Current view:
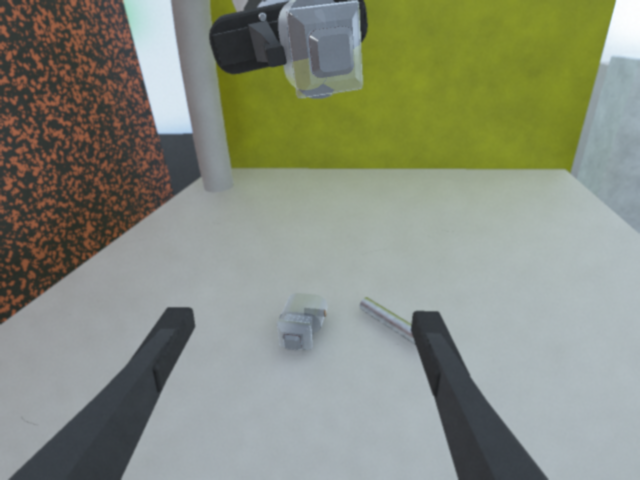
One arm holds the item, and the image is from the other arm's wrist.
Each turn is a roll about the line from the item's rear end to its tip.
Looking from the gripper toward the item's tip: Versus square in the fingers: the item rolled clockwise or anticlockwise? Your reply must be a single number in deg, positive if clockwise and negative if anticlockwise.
-5
